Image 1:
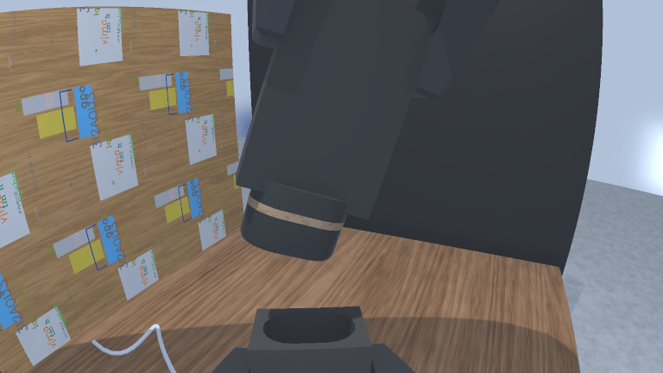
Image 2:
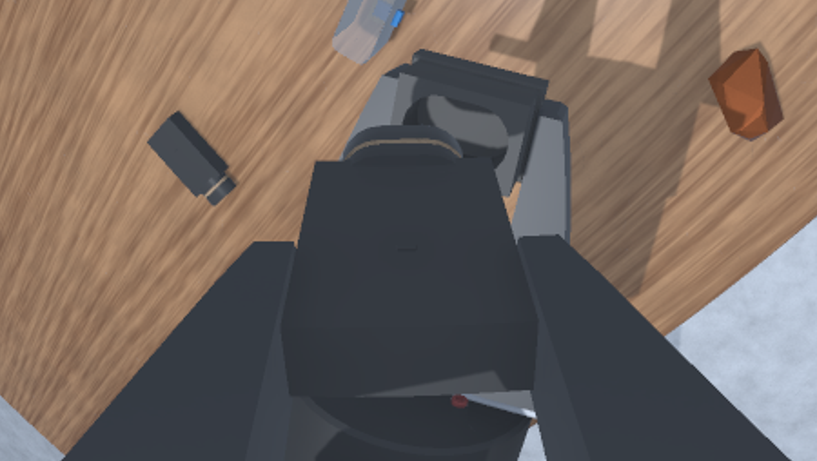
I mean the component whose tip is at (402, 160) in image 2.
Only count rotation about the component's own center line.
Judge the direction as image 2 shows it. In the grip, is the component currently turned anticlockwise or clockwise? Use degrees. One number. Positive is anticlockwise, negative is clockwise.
0
